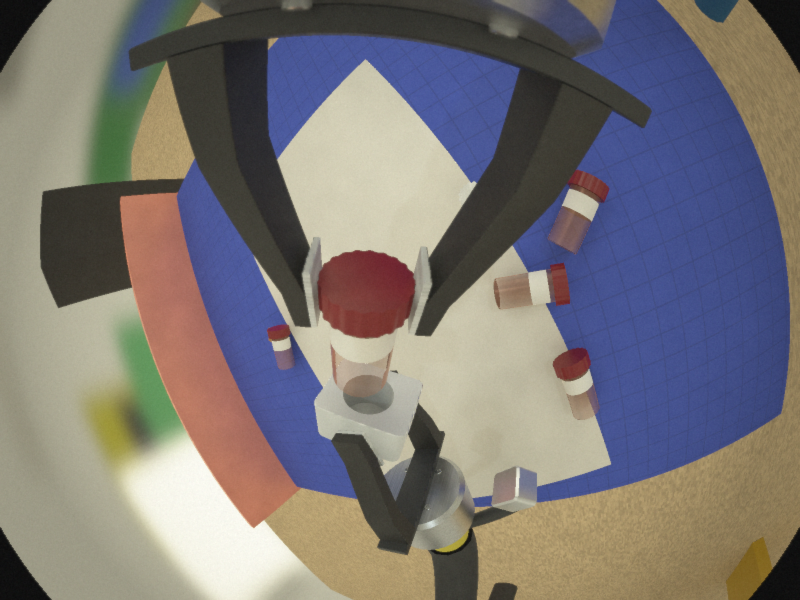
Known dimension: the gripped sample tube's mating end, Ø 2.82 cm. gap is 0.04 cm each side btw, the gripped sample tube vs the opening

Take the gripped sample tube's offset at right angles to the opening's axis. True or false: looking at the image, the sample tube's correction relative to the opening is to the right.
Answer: True

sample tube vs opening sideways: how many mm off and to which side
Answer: 5 mm, left

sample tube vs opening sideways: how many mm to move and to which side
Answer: 5 mm, right

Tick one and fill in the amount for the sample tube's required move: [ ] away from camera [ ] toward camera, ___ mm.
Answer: Away from camera, 2 mm

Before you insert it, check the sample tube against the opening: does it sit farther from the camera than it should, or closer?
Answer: Closer

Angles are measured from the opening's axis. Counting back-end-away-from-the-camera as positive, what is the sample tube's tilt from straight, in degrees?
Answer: -11 degrees
